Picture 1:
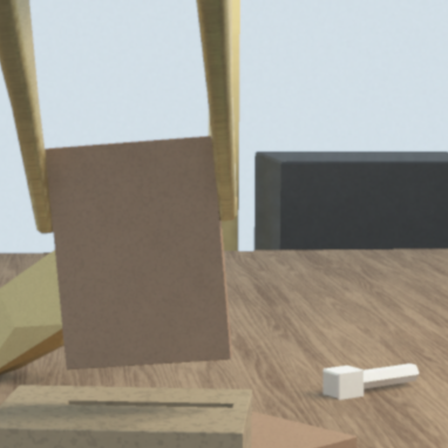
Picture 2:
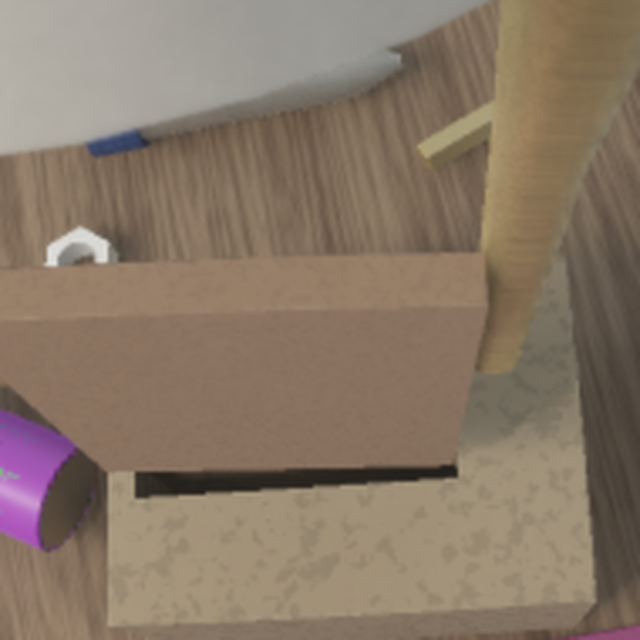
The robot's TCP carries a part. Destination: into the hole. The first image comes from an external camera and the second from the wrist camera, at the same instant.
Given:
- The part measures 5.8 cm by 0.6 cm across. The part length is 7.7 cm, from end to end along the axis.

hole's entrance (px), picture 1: (149, 404)
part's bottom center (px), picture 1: (149, 363)
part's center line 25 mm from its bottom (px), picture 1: (143, 292)
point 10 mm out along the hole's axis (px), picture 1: (149, 376)
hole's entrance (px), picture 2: (291, 470)
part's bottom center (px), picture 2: (277, 451)
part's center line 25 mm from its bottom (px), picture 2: (260, 413)
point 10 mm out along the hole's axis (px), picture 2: (281, 457)
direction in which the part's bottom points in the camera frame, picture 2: [0.00, 0.23, 0.97]
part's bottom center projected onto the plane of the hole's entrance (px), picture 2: (292, 470)
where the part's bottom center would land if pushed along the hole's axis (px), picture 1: (149, 403)
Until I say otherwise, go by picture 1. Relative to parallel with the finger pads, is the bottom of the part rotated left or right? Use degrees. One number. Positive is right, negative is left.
0
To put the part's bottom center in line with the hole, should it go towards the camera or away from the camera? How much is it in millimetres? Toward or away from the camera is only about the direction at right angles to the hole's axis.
0.1 mm towards
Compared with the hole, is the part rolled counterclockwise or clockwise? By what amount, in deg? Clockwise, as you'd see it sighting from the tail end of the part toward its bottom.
1° clockwise
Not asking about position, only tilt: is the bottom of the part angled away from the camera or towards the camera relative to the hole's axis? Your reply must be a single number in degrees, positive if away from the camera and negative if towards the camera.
-1
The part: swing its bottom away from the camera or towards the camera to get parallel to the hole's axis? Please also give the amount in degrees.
1° away
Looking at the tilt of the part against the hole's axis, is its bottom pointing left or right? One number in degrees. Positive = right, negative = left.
5
